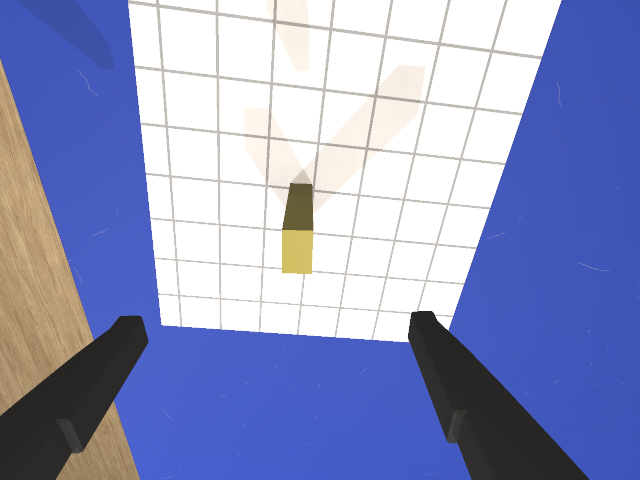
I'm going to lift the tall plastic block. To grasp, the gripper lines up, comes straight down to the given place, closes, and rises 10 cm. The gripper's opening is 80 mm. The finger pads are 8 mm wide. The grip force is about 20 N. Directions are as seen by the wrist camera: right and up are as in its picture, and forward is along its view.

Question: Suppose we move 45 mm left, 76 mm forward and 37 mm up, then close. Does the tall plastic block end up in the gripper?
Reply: No
